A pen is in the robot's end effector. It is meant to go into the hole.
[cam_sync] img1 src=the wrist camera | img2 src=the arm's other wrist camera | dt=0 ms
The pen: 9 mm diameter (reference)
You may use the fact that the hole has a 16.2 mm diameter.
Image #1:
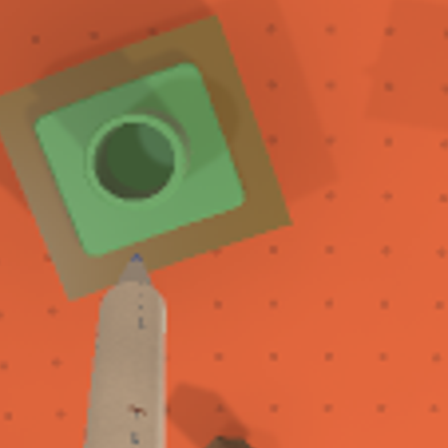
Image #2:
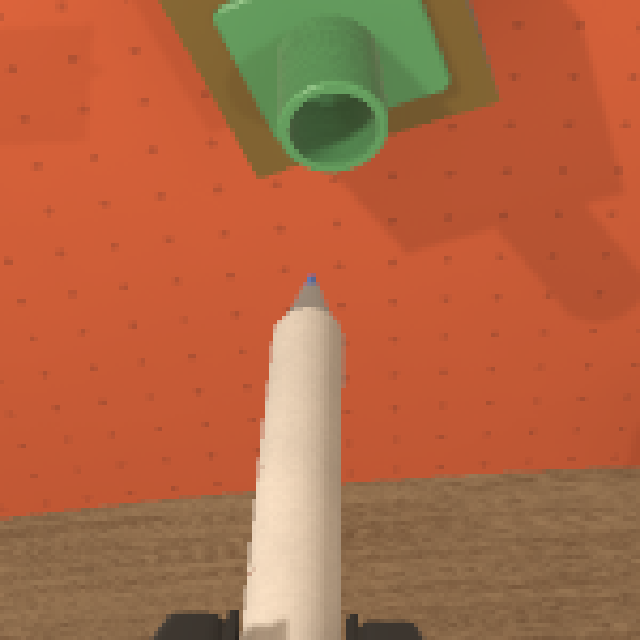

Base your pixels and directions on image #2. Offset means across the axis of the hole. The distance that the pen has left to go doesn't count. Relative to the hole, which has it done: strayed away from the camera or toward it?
toward
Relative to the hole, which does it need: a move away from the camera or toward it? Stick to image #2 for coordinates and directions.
away
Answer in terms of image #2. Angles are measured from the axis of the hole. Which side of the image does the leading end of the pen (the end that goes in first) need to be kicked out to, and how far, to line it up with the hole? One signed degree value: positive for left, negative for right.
2.6°
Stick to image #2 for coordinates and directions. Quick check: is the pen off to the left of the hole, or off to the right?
It's off to the left.
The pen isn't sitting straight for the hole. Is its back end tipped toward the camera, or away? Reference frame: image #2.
Toward
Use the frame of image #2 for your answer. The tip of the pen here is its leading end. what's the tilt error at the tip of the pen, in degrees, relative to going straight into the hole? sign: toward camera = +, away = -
-15.0°
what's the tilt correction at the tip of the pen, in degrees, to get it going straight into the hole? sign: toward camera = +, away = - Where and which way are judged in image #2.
+15.0°
